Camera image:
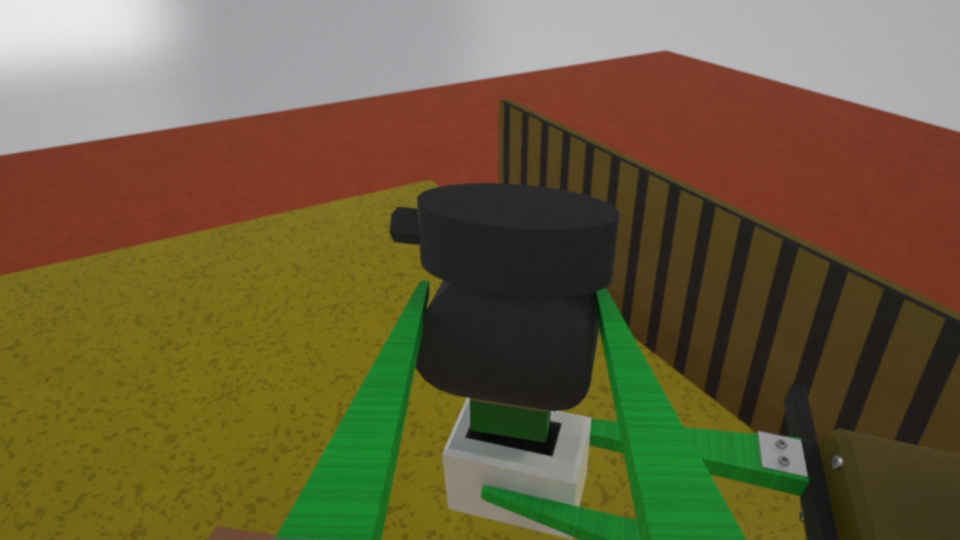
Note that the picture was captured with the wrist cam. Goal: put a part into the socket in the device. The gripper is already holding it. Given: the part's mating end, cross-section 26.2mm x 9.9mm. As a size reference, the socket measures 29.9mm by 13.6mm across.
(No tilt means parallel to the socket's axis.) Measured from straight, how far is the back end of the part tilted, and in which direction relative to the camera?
6°, away from the camera
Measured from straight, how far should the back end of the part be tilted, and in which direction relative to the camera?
6°, toward the camera
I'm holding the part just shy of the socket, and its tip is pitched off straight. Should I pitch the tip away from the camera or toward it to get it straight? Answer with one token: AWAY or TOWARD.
AWAY
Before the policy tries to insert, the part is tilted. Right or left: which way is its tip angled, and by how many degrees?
Left, 2 degrees
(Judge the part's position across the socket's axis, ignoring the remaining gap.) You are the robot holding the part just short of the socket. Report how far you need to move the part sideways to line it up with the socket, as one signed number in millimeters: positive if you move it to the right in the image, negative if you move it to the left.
+1.2 mm
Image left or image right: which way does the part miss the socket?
Image left
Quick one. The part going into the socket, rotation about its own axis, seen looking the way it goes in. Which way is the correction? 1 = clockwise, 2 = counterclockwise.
1
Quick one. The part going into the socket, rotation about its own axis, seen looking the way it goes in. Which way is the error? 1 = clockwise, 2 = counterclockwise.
2
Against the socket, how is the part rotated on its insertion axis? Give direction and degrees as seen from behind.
Anticlockwise 4°
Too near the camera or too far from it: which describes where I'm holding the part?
Too near the camera.
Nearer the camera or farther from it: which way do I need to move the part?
Farther from it.
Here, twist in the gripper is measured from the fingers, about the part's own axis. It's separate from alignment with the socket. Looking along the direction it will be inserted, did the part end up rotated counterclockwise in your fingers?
No
